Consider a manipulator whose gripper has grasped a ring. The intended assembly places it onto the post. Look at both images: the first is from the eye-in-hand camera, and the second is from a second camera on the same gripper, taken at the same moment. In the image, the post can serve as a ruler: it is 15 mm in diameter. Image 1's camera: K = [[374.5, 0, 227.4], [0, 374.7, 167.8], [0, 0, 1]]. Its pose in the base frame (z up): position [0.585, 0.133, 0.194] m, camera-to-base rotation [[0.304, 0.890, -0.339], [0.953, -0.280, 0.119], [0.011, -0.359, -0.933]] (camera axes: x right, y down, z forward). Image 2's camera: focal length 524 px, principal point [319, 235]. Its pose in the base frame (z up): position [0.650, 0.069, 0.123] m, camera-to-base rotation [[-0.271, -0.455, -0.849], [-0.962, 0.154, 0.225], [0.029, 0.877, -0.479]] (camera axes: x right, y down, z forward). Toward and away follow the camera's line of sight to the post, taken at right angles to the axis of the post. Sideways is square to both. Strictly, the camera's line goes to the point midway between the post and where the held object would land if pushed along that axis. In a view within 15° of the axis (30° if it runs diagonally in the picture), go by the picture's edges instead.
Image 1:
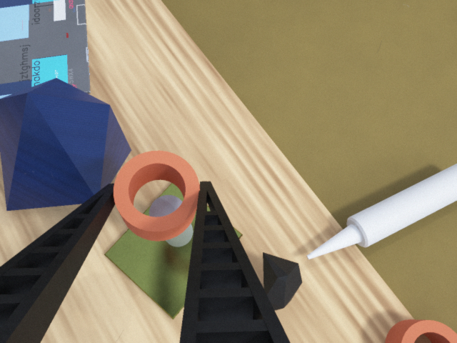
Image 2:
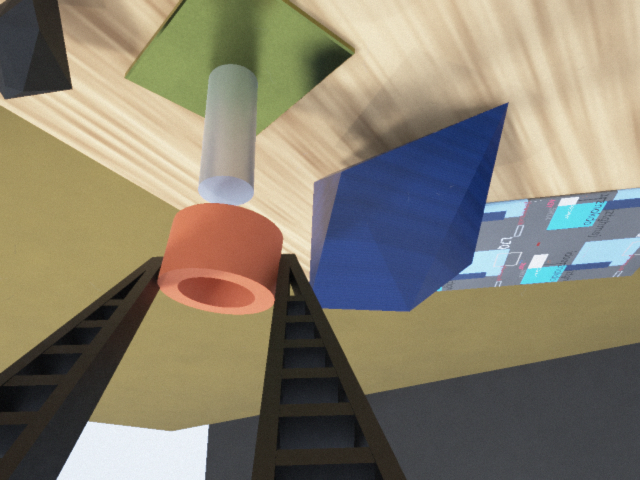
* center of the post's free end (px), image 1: [167, 212]
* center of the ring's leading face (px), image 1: [159, 203]
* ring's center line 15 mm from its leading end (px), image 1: [157, 191]
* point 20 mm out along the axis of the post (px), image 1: [159, 198]
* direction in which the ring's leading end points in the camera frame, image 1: [-0.14, 0.36, 0.92]
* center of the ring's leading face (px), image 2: [229, 231]
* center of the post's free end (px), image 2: [226, 191]
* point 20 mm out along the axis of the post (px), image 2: [221, 257]
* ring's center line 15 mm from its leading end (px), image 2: [218, 284]
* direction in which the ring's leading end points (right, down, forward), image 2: [0.10, -0.87, 0.48]
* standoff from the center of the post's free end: 12.3 mm
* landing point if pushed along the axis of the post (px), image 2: [231, 192]
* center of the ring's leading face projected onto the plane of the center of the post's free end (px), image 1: [163, 211]
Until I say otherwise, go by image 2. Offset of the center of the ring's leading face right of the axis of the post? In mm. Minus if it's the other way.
1.4
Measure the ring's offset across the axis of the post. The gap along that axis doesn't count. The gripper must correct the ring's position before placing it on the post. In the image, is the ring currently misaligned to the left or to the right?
To the right
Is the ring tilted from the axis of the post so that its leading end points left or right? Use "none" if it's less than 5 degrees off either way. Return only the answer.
right
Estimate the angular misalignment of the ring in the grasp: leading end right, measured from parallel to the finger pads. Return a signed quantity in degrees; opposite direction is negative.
7.1
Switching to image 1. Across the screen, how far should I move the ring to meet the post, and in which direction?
1.0 mm to the right
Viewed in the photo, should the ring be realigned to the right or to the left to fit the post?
Right
